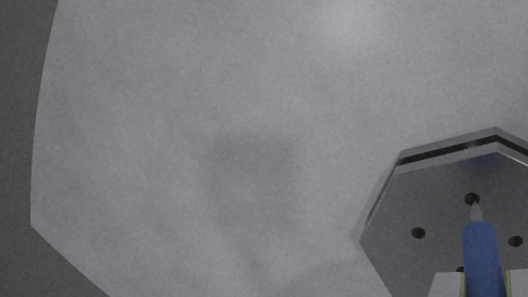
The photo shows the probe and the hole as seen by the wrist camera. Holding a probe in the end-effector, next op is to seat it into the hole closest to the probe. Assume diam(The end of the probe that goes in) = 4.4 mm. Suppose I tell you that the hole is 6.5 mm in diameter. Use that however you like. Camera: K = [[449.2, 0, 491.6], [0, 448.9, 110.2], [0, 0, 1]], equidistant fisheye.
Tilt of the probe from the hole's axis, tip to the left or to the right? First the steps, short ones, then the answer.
Tip at [474, 201]
30 mm back along its center line: [480, 252]
If it were straight, that would be at [474, 253]
The difference has a component of 6.8 px to the right
At about 2.9 px/mm, that's 6.8 / 2.9 = 2.3 mm
Its back end leans asin(2.3 / 30) = 4° that way, so its tip points to the left
So: left

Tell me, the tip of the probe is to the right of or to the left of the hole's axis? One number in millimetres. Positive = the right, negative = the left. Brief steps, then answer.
Tip at [474, 201], hole at [471, 199]
Gap along the axis ≈ 1.7 mm
Pushed straight in, it lands at [474, 198]
Its miss has a component of 3.1 px to the right
Scale that way ≈ 2.49 px/mm
Offset = 3.1 / 2.49 = 1.2 mm
So: +1.2

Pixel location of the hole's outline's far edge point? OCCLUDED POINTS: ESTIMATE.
[471, 205]

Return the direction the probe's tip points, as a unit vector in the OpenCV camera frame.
[-0.10, -0.42, 0.90]
